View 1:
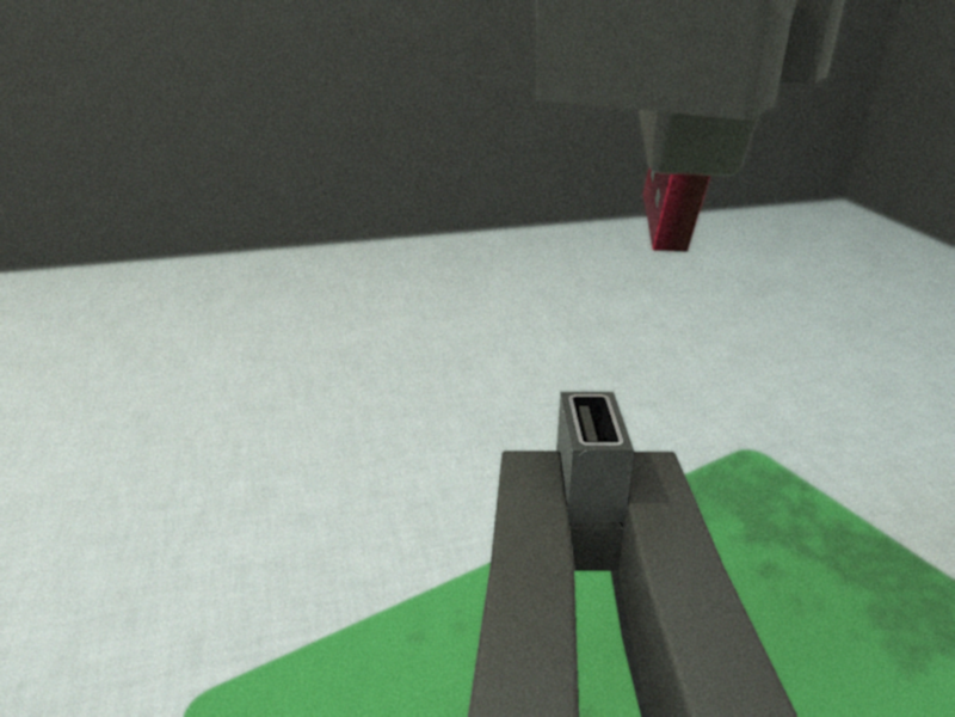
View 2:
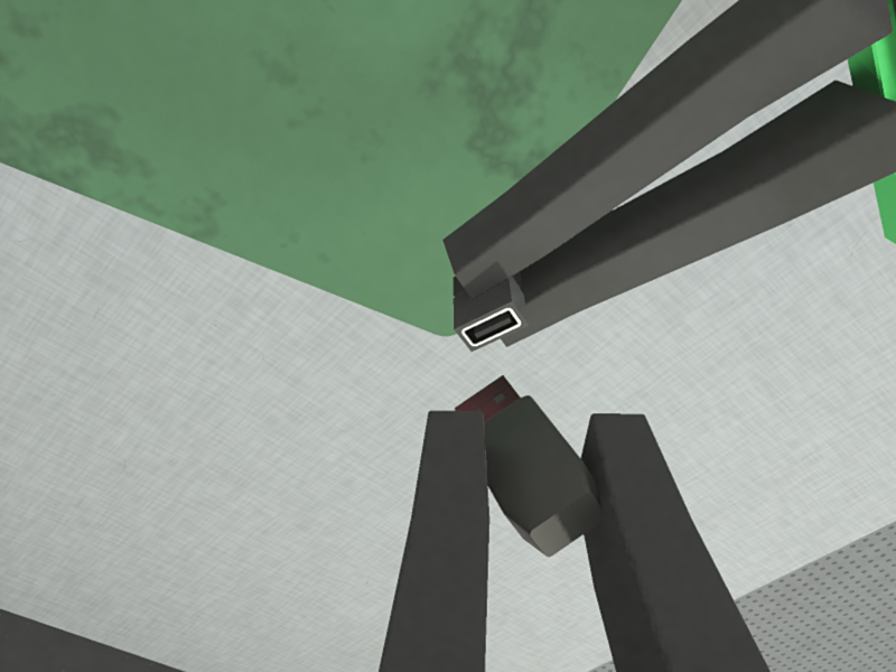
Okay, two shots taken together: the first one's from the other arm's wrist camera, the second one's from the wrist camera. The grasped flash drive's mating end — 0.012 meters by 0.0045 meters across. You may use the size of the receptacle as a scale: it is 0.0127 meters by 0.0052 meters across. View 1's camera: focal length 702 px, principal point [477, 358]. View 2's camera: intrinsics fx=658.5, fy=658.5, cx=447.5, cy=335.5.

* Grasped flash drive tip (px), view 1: [664, 222]
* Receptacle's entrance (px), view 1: [594, 418]
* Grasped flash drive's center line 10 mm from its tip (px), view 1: [681, 155]
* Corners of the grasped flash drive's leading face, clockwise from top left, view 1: [642, 194], [676, 195], [688, 253], [651, 252]
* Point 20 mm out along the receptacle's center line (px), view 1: [606, 294]
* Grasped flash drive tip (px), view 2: [483, 397]
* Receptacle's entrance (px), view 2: [491, 327]
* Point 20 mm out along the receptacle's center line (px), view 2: [495, 384]
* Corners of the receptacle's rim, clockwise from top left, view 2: [463, 331], [509, 309], [519, 323], [473, 345]
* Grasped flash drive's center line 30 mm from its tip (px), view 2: [547, 493]
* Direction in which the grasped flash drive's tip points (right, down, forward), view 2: [-0.31, -0.44, 0.84]
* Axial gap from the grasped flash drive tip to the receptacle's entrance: 30.0 mm
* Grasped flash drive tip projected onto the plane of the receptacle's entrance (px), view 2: [477, 309]
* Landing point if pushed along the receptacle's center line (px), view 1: [638, 418]

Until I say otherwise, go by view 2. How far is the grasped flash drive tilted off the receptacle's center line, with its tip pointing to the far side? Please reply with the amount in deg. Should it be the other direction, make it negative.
9.6

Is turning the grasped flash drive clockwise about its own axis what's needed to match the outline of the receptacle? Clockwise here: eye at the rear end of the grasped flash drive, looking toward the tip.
No

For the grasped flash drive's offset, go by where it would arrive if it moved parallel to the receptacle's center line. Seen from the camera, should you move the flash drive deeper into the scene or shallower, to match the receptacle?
Deeper

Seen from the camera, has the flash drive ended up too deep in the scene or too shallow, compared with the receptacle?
Too shallow

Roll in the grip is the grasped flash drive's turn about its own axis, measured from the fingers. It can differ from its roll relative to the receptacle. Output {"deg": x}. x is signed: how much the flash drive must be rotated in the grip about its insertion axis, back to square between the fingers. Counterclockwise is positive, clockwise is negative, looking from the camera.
{"deg": -31.3}

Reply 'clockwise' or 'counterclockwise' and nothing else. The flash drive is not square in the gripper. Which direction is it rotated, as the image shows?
counterclockwise

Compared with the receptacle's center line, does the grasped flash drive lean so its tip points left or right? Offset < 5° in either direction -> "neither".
Left

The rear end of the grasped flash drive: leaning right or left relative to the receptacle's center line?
Right

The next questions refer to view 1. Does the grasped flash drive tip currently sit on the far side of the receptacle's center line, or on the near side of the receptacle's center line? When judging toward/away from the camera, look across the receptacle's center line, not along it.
Far side

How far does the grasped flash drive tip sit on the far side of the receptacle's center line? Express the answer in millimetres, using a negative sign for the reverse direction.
1.6

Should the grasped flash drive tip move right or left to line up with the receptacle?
Left

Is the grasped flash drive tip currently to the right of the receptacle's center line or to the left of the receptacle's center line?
Right
